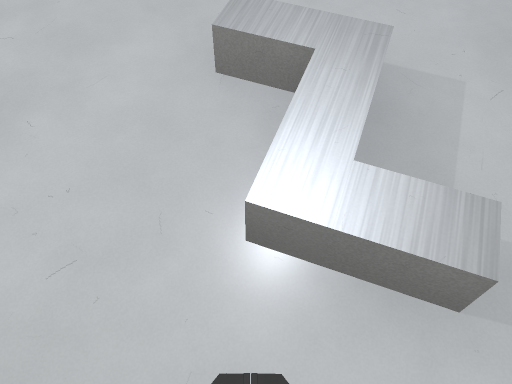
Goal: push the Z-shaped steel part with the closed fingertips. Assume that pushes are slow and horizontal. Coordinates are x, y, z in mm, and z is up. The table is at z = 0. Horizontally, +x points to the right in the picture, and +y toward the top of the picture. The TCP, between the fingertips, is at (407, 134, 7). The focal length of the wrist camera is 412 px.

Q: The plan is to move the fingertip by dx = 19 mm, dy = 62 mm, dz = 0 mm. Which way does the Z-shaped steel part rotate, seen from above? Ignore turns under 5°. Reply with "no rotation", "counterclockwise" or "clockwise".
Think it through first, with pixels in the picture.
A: The push goes from (250, 378) to (306, 192).
In the picture, it goes mostly up.
The center of mass is at (327, 122). Projected to the push's height, it's at (324, 132).
The push's line passes through the center of mass.
Pushing up, through the center of mass, slides it with almost no turn.
Answer: no rotation
